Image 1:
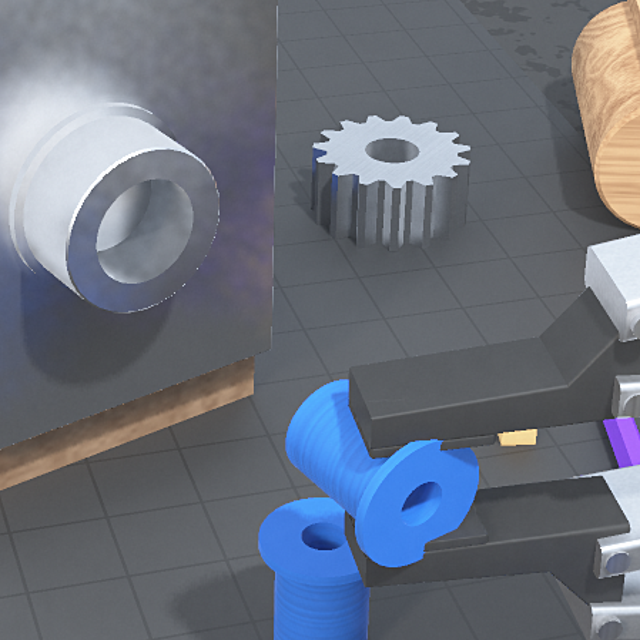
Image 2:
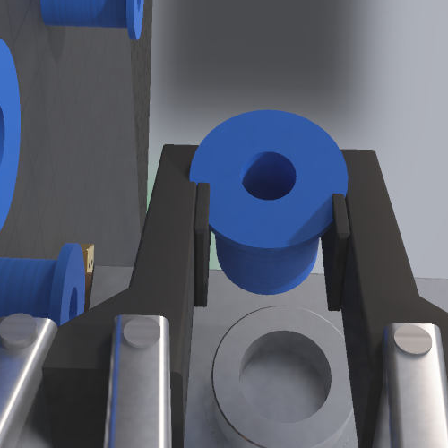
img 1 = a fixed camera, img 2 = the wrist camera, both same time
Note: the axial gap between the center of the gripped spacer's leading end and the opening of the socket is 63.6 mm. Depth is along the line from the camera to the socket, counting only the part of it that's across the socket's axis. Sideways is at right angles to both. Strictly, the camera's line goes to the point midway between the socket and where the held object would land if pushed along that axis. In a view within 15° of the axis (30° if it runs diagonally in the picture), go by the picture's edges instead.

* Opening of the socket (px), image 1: [145, 231]
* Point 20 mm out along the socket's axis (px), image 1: [204, 275]
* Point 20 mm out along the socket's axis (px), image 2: [290, 348]
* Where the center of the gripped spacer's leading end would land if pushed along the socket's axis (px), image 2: [254, 357]
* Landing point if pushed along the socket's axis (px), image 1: [128, 270]
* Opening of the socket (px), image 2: [285, 375]
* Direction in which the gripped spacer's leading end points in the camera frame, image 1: [-0.61, -0.47, 0.64]

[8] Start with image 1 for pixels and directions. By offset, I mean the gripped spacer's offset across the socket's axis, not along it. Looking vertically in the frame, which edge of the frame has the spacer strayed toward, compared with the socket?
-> The bottom edge

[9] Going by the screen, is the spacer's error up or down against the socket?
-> The error is down on the screen.
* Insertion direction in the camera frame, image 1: [-0.62, -0.44, 0.65]
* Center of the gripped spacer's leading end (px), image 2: [266, 247]

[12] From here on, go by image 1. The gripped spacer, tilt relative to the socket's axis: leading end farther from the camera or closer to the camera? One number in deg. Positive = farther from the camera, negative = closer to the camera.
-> -1

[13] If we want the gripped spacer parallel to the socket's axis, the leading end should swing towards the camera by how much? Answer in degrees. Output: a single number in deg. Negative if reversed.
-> -1

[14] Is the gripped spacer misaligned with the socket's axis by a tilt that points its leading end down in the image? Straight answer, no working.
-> No

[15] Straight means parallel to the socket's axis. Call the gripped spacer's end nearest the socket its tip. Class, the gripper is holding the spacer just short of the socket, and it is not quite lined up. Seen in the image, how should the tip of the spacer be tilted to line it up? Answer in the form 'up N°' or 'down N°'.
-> down 2°
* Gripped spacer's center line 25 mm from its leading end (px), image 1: [418, 501]
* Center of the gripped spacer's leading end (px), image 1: [328, 425]

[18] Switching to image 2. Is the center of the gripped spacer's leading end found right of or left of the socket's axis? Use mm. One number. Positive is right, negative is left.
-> -7.7

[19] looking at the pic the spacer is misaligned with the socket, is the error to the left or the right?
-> to the left
